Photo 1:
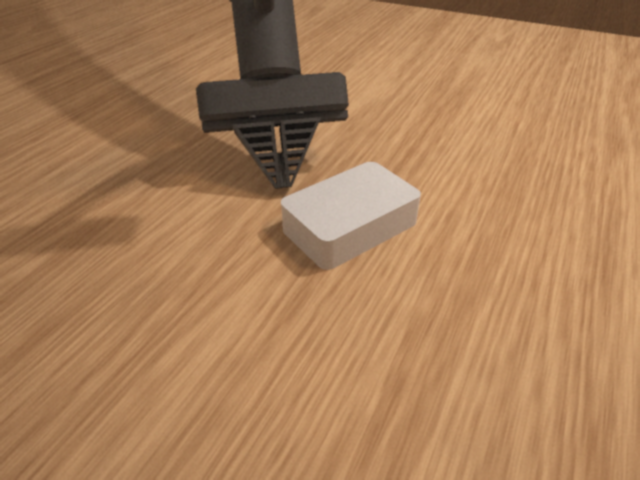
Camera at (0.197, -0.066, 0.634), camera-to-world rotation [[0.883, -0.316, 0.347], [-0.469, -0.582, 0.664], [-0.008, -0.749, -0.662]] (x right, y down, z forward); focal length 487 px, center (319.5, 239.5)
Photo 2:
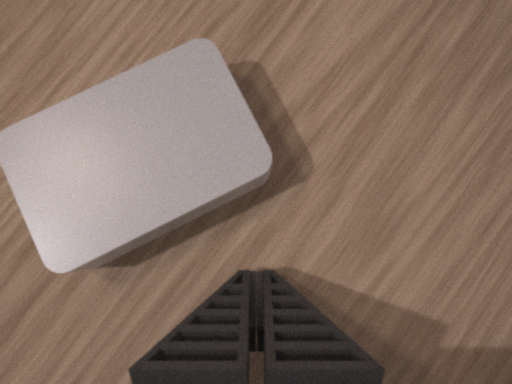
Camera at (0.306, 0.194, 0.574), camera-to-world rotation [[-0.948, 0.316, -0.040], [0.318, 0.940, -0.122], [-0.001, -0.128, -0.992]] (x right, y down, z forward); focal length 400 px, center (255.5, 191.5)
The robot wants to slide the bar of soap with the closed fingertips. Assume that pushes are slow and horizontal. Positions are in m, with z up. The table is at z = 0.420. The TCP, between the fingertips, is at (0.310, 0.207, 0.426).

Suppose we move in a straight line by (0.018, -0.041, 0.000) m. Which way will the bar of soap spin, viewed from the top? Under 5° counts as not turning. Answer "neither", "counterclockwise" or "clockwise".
neither

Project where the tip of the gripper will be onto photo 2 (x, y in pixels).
(174, 190)
